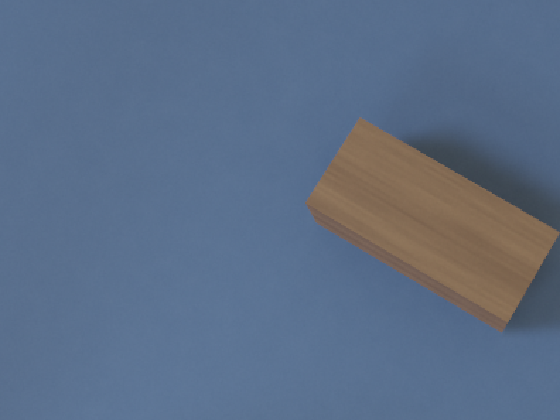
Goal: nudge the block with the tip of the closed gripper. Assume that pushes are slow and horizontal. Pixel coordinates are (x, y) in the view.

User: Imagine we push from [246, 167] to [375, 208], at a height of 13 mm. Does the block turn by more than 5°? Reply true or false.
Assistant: false
